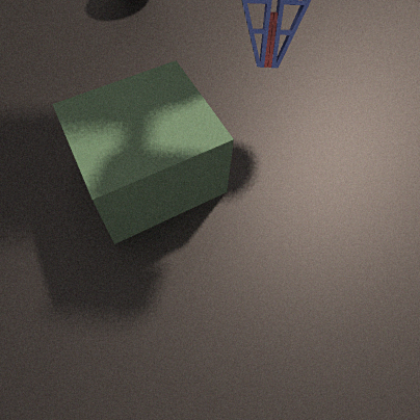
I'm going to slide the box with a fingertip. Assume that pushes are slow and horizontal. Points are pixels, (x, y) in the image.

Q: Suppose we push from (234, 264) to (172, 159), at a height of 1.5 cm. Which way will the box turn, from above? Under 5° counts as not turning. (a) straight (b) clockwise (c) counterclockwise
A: c
